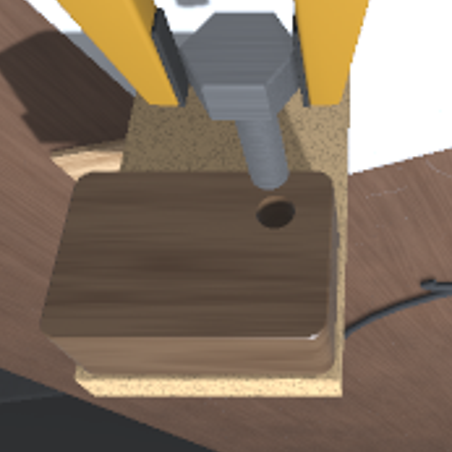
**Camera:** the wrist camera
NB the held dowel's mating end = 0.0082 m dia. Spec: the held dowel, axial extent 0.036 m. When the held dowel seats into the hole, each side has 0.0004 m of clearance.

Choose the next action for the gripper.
Move the held dowel 0.9 mm left and 2.4 mm to the near side. Then slide it straight in.
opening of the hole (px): [275, 211]
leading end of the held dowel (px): [269, 173]
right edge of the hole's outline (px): [294, 207]
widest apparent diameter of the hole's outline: 39 px
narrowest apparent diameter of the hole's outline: 32 px
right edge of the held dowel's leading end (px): [288, 169]
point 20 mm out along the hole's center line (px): [261, 159]
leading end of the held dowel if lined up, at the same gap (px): [268, 183]
